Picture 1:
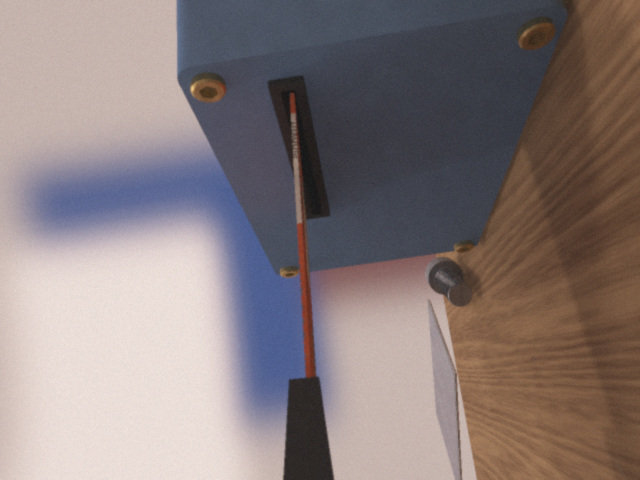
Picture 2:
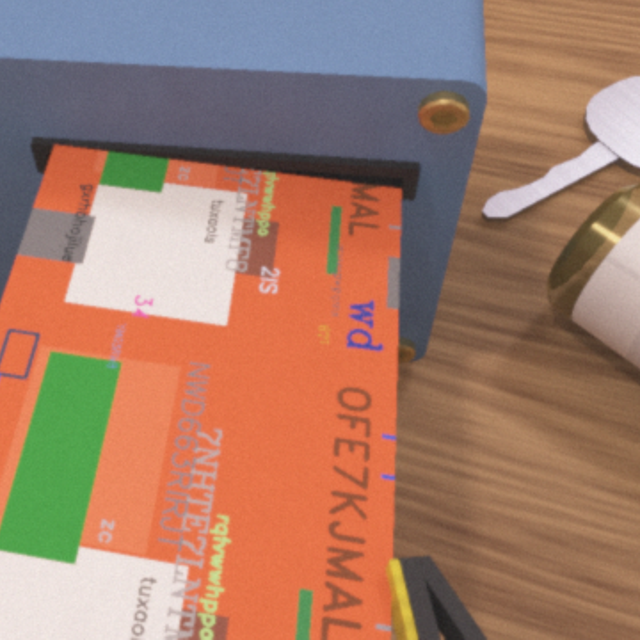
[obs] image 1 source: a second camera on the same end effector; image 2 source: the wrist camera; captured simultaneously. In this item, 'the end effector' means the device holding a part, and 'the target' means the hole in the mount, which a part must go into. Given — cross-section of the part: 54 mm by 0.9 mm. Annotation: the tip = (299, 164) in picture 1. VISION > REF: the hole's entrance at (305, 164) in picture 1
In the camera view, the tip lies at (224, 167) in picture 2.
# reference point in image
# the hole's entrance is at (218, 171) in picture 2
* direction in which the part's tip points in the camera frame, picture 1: [-0.07, -0.91, 0.40]
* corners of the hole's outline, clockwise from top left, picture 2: (45, 153), (403, 178), (401, 190), (48, 165)
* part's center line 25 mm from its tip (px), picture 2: (200, 296)
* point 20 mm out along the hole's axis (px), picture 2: (200, 275)
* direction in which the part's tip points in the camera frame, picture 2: [0.19, -0.76, 0.63]
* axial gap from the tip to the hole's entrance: 0.03 cm
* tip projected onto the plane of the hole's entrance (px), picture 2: (224, 166)
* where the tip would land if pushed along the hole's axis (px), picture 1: (299, 163)

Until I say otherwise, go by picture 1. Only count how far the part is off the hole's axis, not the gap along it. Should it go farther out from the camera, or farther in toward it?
Farther out from the camera, 0.9 mm.

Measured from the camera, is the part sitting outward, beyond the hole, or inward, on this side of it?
Inward

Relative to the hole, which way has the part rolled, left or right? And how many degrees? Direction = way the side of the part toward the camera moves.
5 degrees right

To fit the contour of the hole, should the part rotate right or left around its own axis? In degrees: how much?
5 degrees left

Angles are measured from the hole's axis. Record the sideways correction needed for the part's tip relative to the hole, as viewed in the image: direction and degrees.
Left, 3°

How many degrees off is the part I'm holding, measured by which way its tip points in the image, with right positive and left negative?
3°
